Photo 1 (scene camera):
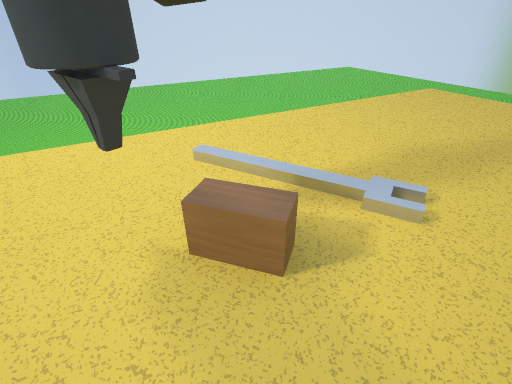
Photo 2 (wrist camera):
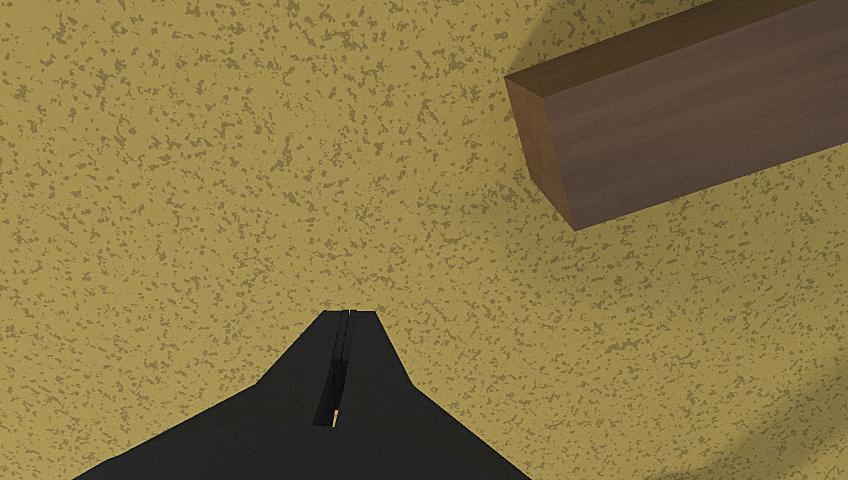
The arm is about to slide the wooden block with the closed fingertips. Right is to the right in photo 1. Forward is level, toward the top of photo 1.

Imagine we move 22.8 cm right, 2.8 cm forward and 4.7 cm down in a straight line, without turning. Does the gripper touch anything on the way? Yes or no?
No
